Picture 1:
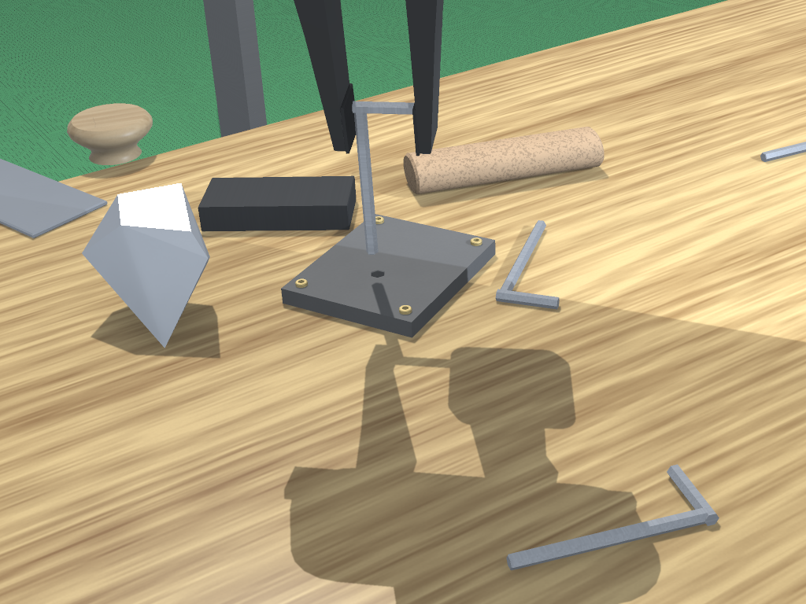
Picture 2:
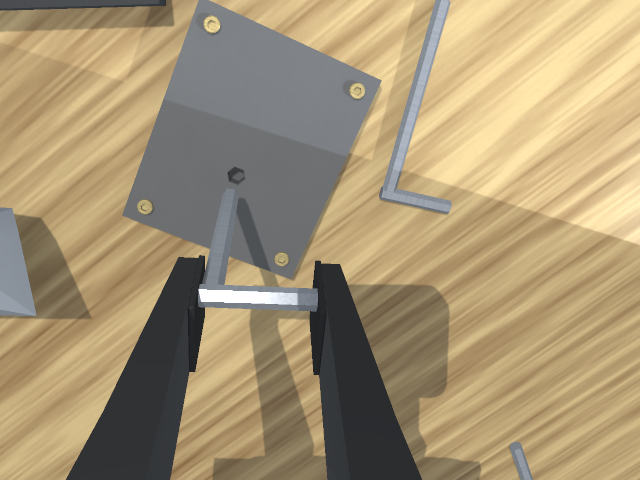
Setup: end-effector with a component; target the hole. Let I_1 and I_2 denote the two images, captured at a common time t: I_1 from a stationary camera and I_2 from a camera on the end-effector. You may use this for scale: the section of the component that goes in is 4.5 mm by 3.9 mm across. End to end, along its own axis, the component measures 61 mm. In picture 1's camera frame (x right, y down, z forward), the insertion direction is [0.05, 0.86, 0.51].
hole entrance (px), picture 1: (377, 273)
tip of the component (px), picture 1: (372, 252)
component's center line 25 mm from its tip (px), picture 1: (367, 193)
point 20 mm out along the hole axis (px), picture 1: (374, 226)
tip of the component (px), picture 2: (230, 195)
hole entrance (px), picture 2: (236, 176)
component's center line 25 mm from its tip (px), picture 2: (224, 228)
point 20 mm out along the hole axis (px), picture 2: (232, 193)
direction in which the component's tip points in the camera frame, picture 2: [-0.07, -0.40, 0.91]
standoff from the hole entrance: 10.8 mm
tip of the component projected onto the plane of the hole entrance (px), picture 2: (233, 185)
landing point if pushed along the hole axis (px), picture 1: (374, 277)

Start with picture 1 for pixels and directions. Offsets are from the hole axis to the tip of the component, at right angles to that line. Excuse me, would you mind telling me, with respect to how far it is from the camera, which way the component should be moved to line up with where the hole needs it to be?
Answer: Farther from the camera

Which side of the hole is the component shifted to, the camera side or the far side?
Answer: The camera side, 2.8 mm.

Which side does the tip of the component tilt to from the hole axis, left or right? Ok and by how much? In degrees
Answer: 1 degree right

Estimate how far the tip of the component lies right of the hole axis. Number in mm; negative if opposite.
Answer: -1.5

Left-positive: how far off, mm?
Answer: 1.5 mm

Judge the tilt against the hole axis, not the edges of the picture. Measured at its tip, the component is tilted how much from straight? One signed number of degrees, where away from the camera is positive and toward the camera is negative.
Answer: +4°

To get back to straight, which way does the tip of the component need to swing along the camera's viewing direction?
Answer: Toward the camera

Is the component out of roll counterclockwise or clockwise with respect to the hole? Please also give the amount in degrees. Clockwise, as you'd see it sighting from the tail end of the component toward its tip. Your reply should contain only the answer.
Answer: 20 degrees counterclockwise

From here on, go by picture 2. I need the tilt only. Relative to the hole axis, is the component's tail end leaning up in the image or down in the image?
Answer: down

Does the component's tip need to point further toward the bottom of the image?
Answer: Yes
